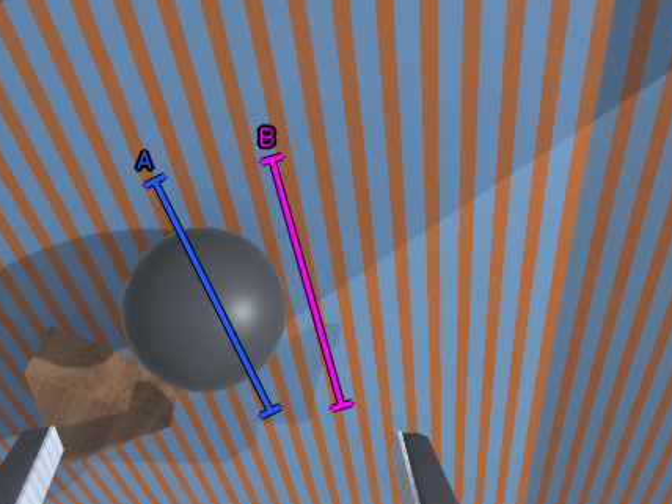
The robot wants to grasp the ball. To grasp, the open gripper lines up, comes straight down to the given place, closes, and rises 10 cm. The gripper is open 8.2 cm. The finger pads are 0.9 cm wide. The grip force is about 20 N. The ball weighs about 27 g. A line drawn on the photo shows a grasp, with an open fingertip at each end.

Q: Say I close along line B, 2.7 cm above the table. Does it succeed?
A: No
